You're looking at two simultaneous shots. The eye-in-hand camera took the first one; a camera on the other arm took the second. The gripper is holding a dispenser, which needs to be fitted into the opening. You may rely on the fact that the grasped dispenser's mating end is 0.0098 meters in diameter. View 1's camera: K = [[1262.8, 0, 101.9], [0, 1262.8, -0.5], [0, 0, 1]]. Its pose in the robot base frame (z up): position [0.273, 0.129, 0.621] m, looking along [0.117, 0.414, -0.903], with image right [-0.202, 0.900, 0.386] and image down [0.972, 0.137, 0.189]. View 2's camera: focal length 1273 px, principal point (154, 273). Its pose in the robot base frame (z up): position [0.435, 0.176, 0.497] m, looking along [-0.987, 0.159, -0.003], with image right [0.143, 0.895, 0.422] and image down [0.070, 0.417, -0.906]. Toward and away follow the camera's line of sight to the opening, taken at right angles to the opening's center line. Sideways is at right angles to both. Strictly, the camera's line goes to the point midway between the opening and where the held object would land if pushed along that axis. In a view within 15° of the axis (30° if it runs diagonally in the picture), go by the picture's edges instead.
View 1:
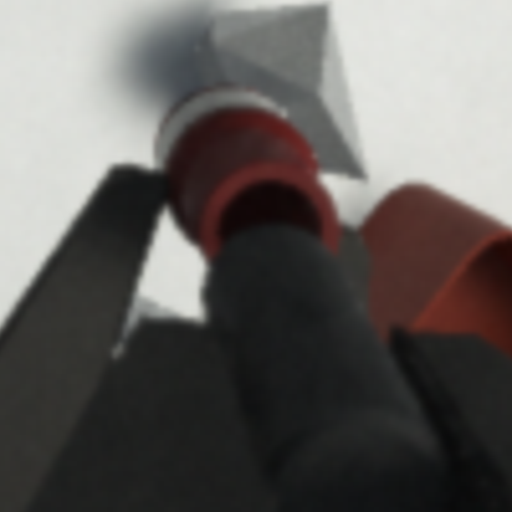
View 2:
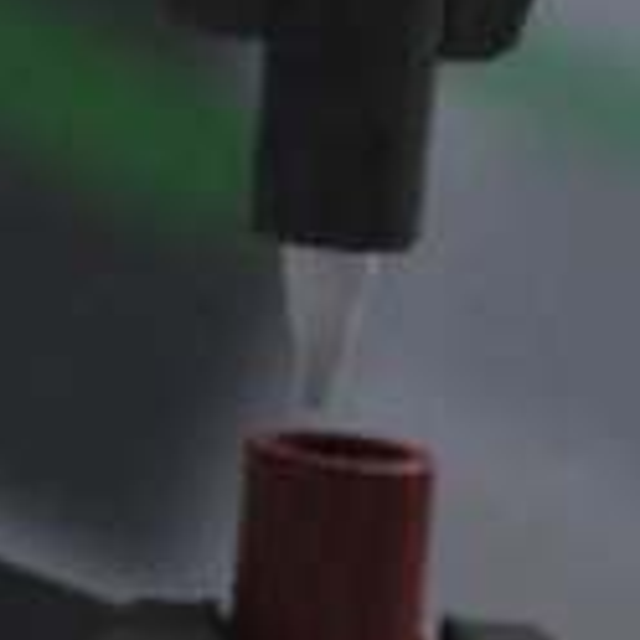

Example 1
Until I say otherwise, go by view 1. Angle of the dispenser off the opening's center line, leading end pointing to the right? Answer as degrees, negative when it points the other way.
+3
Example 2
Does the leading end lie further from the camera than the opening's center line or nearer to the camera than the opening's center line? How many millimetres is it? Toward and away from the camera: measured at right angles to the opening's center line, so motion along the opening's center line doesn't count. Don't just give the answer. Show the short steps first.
View 1: leading end at (251, 240), opening at (269, 231)
View 2: leading end at (315, 405), opening at (340, 446)
Let g be the gap along the axis, d the offset away from view 1's camera, and s the offset to the right in view 1
s ≈ -2.5 mm
In view 1 it looks -0.2 mm out along the axis: 0.35 g + 0.94 d + 0.02 s = -0.2
In view 2 it looks 3.6 mm out along the axis: 0.98 g - 0.09 d + 0.15 s = 3.6
Solving: g = 3.9 mm, d = -1.6 mm
=> nearer, 1.6 mm
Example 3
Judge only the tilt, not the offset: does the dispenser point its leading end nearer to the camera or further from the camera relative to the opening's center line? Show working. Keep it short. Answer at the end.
If it were straight, the dispenser would be seen about 20° from end-on
It's seen about 22° from end-on
Its back end leans 22 - 20 = 2° further from the camera, so its leading end points nearer to the camera
=> nearer
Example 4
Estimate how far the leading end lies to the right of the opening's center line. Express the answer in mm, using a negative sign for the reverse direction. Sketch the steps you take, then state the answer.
Leading end at (251, 240), opening at (269, 231)
Gap along the axis ≈ 3.9 mm
Pushed straight in, it lands at (246, 230)
Its miss has a component of 19.8 px to the left
Scale that way ≈ 7.87 px/mm
Offset = 19.8 / 7.87 = 2.5 mm
=> -2.5
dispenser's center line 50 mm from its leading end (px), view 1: (335, 453)
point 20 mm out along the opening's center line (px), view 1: (301, 286)
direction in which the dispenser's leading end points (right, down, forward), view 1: [-0.03, -0.18, 0.98]
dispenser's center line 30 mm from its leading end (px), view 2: (346, 91)
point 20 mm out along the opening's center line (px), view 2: (359, 241)
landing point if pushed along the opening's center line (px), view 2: (312, 446)
